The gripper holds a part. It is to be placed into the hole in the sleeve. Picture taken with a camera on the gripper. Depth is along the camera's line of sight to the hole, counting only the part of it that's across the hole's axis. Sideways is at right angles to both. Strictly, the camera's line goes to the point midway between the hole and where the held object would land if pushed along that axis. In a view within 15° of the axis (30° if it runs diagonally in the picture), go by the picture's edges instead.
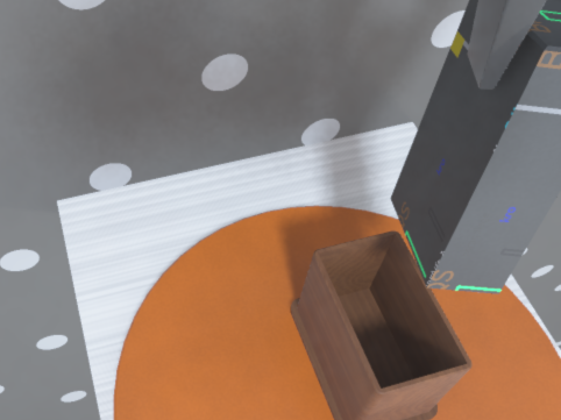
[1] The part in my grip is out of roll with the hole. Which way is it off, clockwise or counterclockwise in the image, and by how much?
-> Clockwise, by 17°.
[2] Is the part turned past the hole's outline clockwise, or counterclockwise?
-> clockwise
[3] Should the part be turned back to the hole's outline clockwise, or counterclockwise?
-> counterclockwise
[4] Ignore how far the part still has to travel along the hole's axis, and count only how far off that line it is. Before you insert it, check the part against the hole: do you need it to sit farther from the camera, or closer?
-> Closer
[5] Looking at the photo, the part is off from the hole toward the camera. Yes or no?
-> No
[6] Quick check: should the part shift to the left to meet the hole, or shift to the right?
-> It should shift to the left.
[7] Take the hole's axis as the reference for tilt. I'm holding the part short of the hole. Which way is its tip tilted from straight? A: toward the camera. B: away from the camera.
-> A
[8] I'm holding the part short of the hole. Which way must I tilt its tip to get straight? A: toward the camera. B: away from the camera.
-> B
